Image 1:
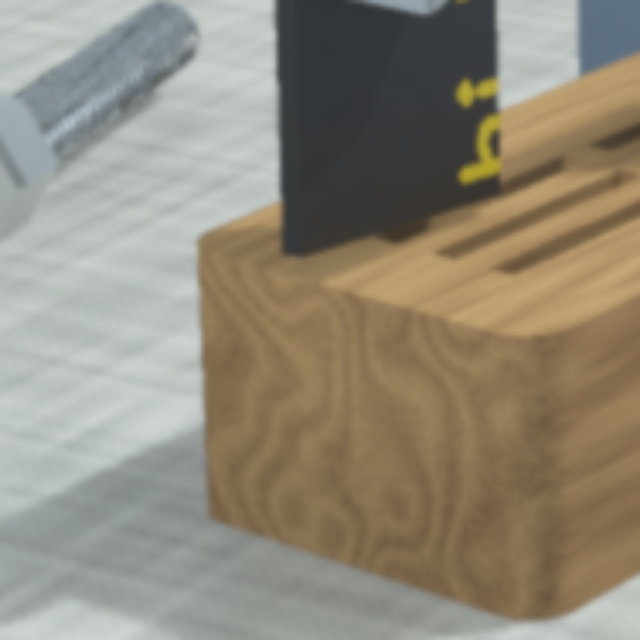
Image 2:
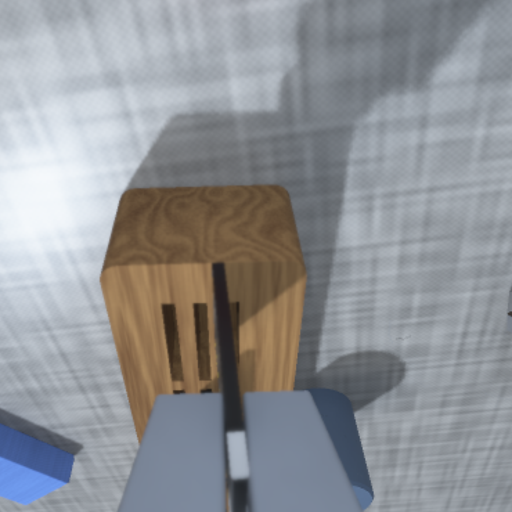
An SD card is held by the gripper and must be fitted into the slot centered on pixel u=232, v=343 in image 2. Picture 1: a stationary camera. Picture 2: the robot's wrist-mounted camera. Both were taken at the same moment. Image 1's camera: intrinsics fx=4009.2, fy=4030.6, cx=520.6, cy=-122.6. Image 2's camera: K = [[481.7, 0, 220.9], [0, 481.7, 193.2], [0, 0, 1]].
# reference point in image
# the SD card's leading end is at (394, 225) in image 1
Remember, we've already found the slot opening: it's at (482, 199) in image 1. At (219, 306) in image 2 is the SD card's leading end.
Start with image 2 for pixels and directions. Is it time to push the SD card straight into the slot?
No. Swing the SD card's back end 4 degrees left and 5 degrees towards the camera, pivoting on its leading end. Shift the SD card 2.3 mm right and 13.8 mm away from the camera. Then slide it straight in.
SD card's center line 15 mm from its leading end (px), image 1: (389, 36)
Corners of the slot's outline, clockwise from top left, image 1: (372, 238), (562, 155), (587, 161), (397, 244)
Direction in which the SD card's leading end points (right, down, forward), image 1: [0.02, 0.99, 0.16]
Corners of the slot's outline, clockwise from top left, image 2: (225, 302), (239, 301), (239, 379), (226, 379)
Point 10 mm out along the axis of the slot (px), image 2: (234, 390)
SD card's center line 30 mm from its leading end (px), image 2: (237, 495)
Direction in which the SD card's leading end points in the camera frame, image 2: [-0.08, -0.65, 0.76]
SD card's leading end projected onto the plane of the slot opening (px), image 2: (219, 296)
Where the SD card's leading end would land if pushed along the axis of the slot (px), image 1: (395, 253)
